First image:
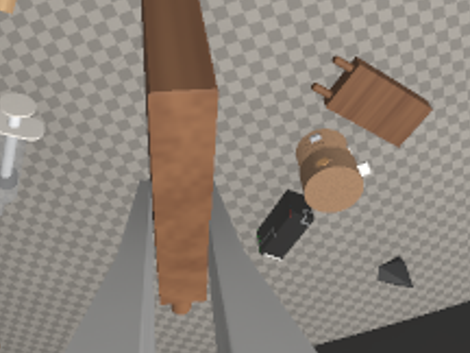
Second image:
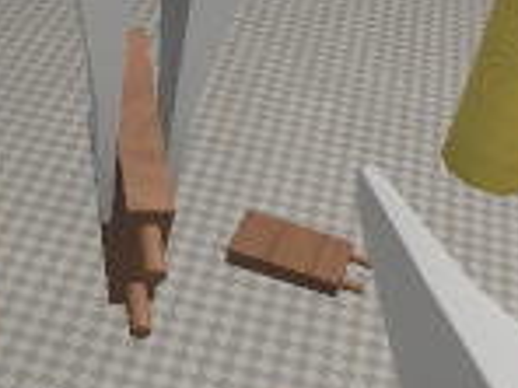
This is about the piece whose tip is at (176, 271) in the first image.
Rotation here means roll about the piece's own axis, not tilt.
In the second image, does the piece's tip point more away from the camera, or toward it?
Toward

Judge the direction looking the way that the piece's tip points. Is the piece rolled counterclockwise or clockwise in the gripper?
Counterclockwise
